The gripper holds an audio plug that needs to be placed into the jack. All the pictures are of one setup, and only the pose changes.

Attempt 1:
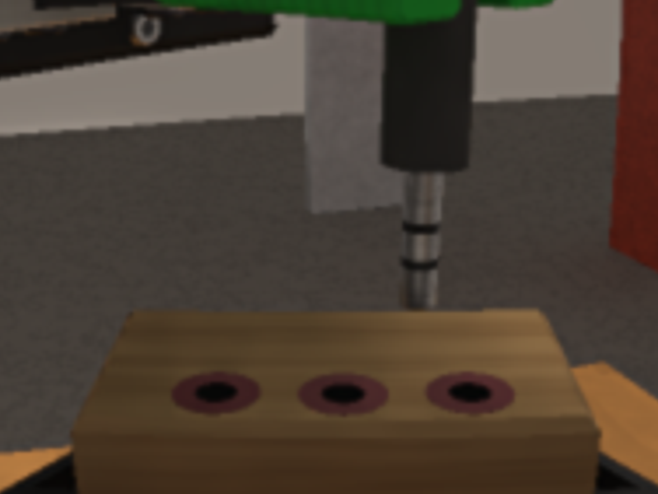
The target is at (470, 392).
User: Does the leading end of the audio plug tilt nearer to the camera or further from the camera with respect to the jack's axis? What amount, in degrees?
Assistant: 2 degrees nearer
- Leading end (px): (416, 307)
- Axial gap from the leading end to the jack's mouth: 6.9 mm

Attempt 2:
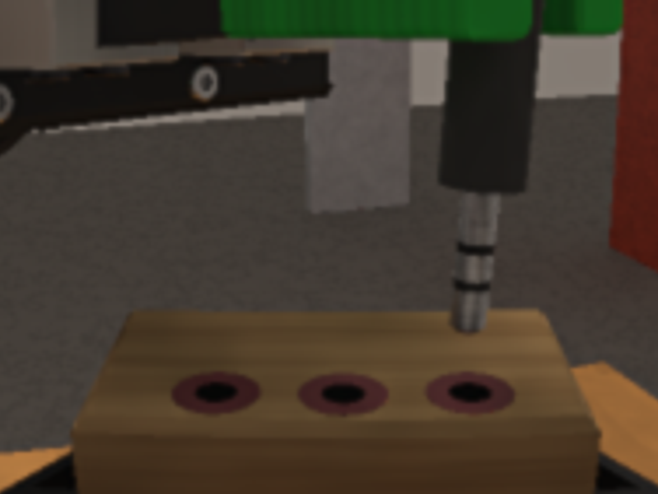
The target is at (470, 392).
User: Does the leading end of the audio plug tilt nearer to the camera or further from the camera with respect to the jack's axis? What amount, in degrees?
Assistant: 5 degrees nearer
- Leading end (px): (466, 329)
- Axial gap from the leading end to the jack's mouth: 5.2 mm

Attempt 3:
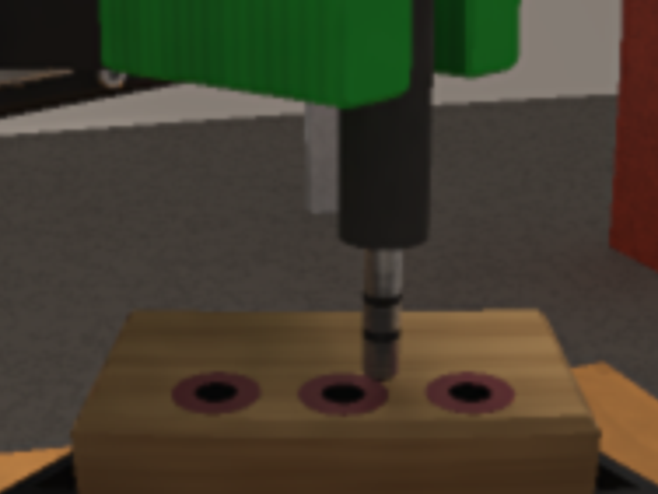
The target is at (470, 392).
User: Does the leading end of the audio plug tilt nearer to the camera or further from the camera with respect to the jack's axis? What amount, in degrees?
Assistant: 0 degrees
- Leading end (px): (380, 375)
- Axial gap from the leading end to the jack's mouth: 1.2 mm

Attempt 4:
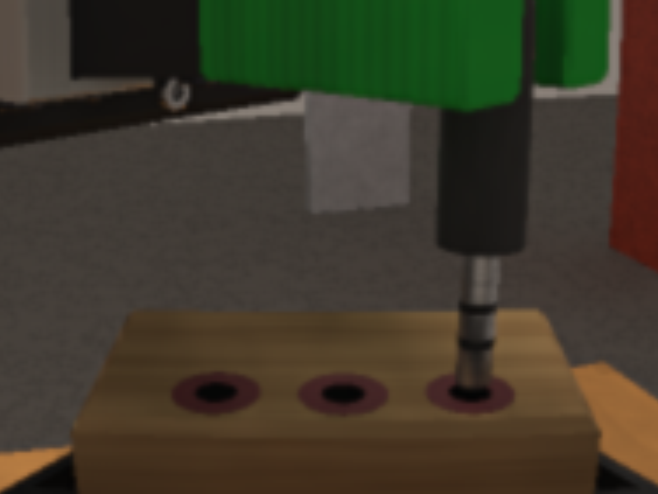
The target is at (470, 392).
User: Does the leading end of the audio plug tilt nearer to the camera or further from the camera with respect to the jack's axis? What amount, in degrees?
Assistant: 3 degrees nearer
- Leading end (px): (473, 384)
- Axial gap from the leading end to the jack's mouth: 0.2 mm

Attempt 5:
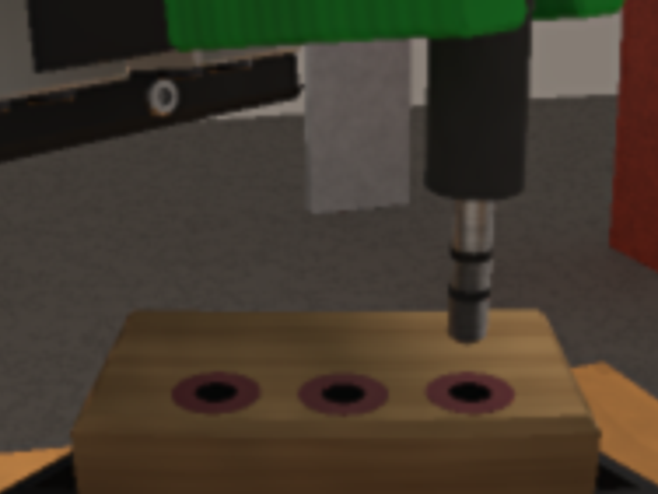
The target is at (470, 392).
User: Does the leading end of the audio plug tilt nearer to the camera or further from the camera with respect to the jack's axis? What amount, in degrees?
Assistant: 3 degrees further
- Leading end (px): (466, 337)
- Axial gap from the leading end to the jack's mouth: 7.7 mm

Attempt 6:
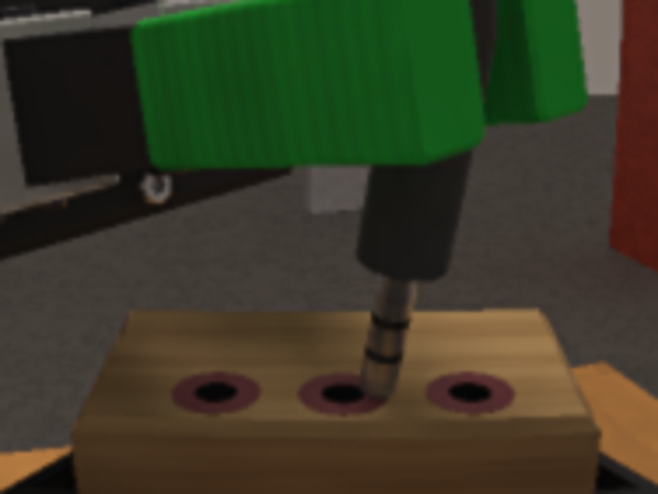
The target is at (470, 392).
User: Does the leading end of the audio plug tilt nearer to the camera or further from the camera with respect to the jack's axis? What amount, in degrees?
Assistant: 6 degrees further
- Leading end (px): (376, 391)
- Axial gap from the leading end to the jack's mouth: 0.4 mm

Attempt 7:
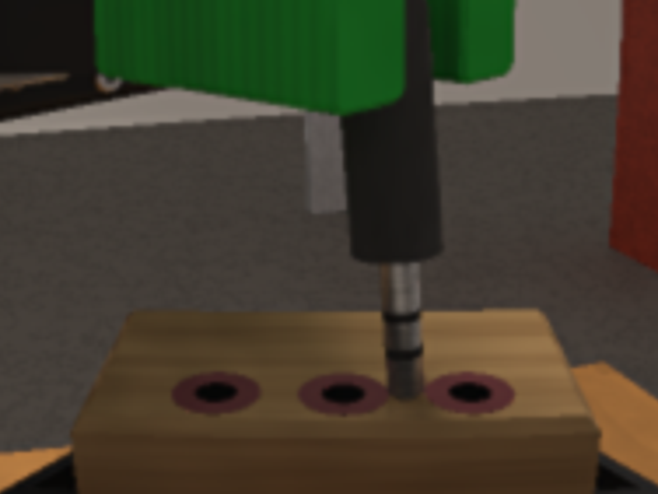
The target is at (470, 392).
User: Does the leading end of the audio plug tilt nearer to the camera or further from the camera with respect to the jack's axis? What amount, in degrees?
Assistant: 3 degrees nearer
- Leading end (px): (406, 395)
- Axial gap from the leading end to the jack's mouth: 0.3 mm

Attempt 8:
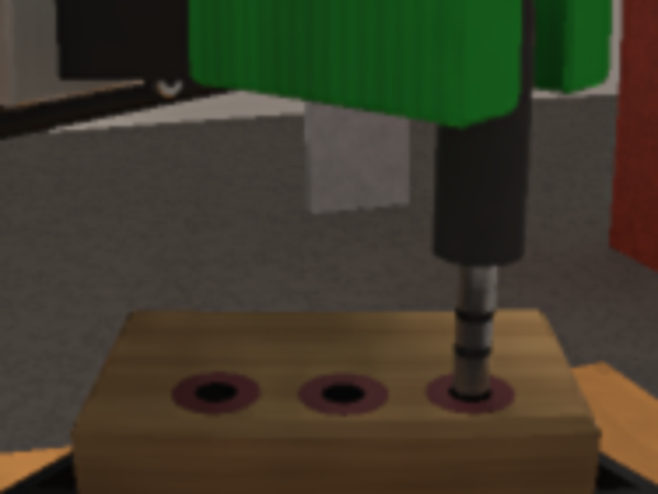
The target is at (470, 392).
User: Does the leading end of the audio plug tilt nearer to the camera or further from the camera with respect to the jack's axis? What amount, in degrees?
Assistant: 0 degrees
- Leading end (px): (470, 391)
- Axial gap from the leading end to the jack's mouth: 0.2 mm
